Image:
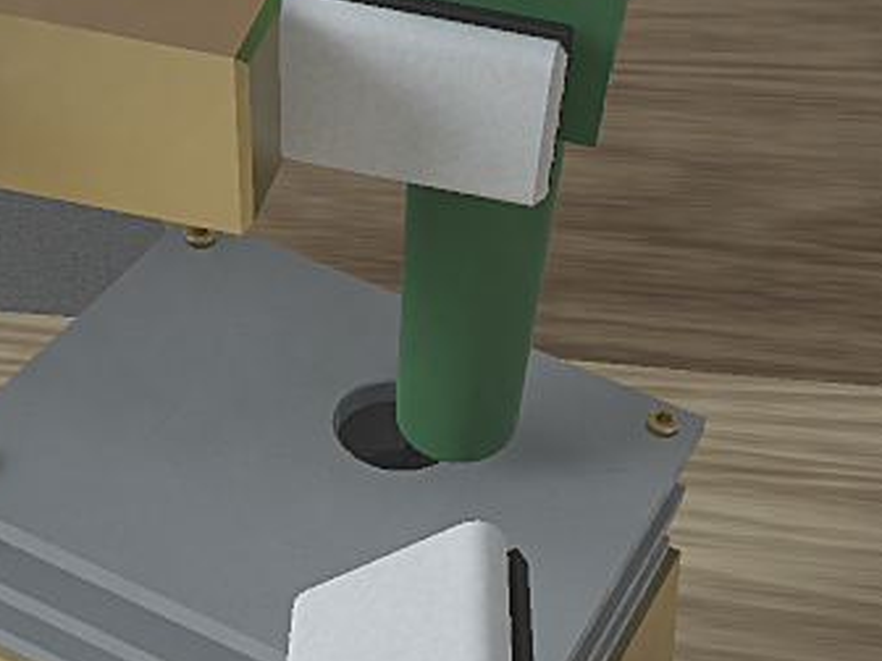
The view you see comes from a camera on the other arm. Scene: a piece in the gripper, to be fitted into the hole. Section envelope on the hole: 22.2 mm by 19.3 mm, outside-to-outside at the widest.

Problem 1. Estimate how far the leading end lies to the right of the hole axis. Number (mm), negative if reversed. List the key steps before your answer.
Leading end at (457, 412), hole at (399, 423)
Gap along the axis ≈ 6.9 mm
Pushed straight in, it lands at (453, 445)
Its miss has a component of 56.2 px right
Scale that way ≈ 6.62 px/mm
Offset = 56.2 / 6.62 = 8.5 mm
=> 8.5
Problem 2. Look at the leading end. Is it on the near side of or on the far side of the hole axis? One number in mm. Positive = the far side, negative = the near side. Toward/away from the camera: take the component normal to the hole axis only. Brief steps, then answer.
Leading end at (457, 412), hole at (399, 423)
Gap along the axis ≈ 6.9 mm
Pushed straight in, it lands at (453, 445)
Its miss has a component of 16.6 px to the near side
Scale that way ≈ 4.67 px/mm
Offset = 16.6 / 4.67 = 3.6 mm
=> -3.6
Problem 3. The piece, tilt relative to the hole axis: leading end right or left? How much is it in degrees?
0 degrees
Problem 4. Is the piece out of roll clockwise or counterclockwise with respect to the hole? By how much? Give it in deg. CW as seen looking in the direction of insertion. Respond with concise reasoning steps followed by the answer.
Across its leading end, its midline runs from (397, 399) to (516, 425)
Matched to the hole, that would run from (403, 387) to (511, 437)
So it's rolled about 16° counterclockwise
=> Counterclockwise, 16 degrees
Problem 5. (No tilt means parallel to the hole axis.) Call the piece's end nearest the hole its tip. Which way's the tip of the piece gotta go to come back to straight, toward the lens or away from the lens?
Toward
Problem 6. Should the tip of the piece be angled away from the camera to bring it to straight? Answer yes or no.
no
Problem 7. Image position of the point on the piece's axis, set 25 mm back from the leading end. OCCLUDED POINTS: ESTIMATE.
(469, 299)
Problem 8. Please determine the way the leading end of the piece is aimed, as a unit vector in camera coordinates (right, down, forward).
[-0.08, 0.46, 0.88]
